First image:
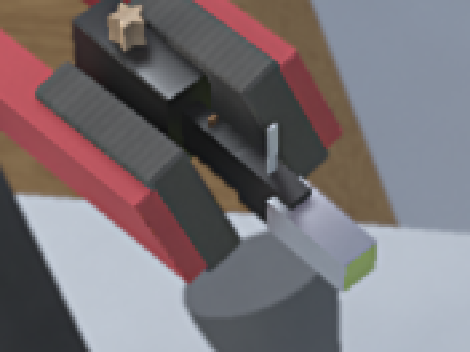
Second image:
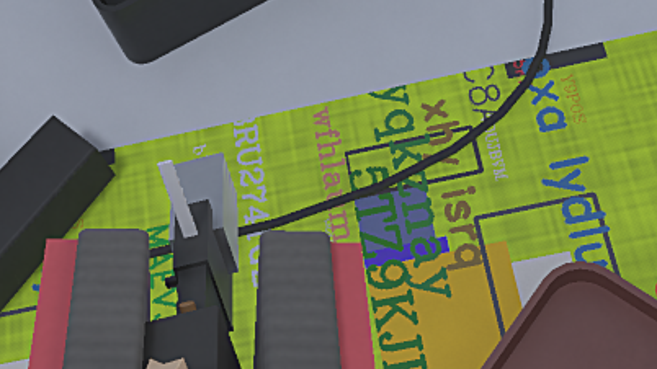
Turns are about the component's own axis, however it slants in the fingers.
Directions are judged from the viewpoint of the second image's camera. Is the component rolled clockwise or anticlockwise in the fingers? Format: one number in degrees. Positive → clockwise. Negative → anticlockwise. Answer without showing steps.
-17.3
